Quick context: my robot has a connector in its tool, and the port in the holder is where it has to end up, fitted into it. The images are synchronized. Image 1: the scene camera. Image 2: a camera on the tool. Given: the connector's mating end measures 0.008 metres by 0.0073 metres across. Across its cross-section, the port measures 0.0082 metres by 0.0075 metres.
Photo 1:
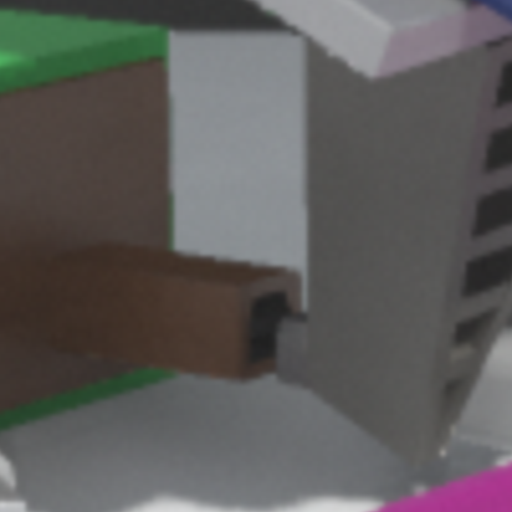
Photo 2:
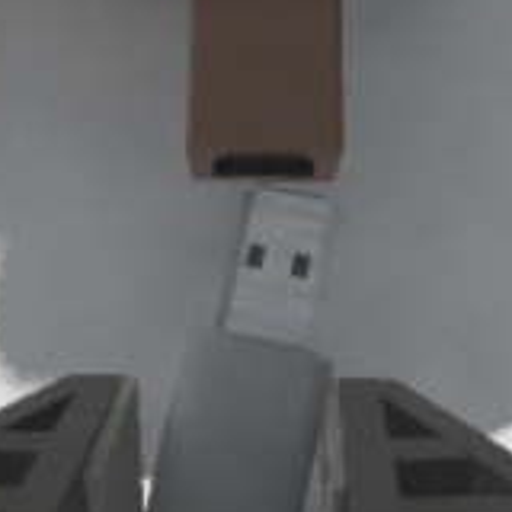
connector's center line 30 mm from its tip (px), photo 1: (486, 383)
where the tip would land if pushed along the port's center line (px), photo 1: (283, 340)
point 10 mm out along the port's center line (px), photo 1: (342, 337)
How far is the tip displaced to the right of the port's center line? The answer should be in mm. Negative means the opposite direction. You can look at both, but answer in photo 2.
2.4
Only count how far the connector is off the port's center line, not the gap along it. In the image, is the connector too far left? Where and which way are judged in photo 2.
No
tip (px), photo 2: (293, 201)
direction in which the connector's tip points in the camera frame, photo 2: [0.21, -0.95, 0.21]
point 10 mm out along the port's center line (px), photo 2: (262, 290)
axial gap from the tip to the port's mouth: 2.4 mm
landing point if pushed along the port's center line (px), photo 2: (293, 172)
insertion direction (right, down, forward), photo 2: [0.02, -0.98, 0.19]
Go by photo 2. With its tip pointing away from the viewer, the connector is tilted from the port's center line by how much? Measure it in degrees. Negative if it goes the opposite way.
1.4
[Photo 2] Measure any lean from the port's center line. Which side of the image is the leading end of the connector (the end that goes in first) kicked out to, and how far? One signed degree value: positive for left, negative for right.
-11.4°
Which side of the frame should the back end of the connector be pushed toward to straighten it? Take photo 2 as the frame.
Right
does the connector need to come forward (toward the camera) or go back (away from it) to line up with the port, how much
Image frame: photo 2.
forward, 2.2 mm
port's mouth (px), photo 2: (264, 165)
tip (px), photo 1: (300, 343)
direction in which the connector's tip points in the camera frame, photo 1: [-0.57, -0.05, 0.82]
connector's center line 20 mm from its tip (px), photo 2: (240, 446)
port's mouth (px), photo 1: (270, 325)
